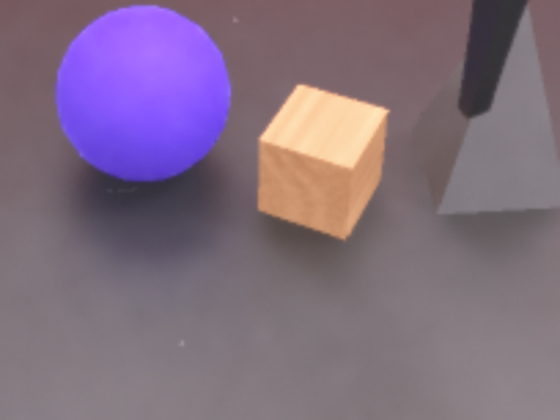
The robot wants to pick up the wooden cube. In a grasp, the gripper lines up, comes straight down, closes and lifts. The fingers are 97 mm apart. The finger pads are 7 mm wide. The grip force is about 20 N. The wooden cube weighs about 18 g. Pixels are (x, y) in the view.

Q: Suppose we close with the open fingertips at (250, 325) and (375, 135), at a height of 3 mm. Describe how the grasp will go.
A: It's held firmly, and lifts cleanly.
